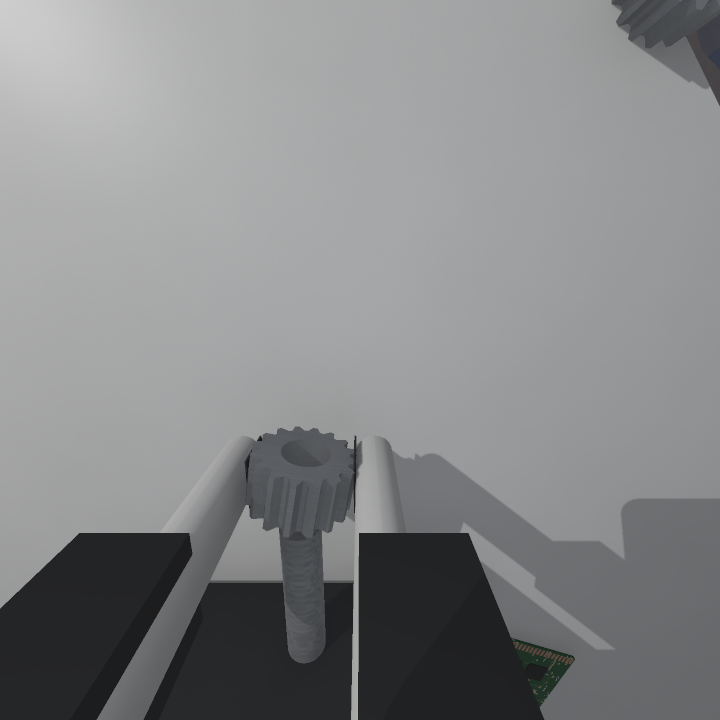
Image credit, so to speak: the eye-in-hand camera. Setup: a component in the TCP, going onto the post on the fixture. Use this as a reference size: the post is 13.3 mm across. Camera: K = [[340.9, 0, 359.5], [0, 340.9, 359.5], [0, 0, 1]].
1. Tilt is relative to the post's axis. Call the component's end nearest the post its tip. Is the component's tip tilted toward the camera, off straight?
No.
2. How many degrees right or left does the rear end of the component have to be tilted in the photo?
10° left.
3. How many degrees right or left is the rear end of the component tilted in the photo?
10° right.
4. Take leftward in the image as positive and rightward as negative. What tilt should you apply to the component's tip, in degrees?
-10°
